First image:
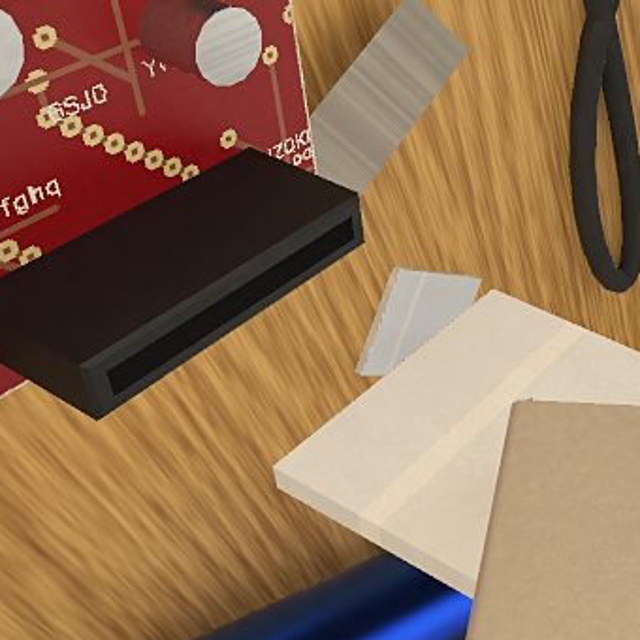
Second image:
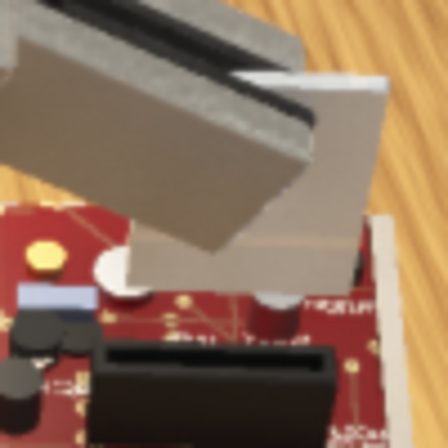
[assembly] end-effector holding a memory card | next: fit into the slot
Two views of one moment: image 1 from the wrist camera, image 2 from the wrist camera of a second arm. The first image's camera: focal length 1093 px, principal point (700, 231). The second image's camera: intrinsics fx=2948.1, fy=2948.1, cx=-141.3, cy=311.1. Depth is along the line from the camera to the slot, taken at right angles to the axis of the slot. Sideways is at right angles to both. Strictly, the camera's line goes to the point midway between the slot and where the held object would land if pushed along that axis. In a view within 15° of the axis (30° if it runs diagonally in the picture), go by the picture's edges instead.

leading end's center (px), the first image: (393, 377)
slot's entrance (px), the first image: (243, 297)
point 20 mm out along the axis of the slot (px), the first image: (437, 394)
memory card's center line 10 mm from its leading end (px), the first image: (497, 428)
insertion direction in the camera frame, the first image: [-0.87, -0.33, 0.37]
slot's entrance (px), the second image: (215, 358)
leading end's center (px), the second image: (236, 286)
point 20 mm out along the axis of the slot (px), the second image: (232, 242)
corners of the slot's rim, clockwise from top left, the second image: (105, 346), (324, 353), (325, 371), (106, 363)
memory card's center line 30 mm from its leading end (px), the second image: (265, 92)
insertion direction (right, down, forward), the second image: [0.00, 0.63, 0.78]
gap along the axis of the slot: 14.8 mm
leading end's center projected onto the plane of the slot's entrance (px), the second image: (223, 371)
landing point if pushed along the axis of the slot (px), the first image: (256, 308)
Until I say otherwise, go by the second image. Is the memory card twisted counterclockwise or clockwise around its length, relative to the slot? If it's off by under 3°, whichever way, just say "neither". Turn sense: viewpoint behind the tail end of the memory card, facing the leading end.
neither
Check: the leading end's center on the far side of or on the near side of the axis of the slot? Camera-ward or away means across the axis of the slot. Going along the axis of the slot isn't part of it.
near side
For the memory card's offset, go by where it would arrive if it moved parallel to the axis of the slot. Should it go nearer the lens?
No
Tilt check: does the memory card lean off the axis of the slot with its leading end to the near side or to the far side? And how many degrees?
near side, 1°
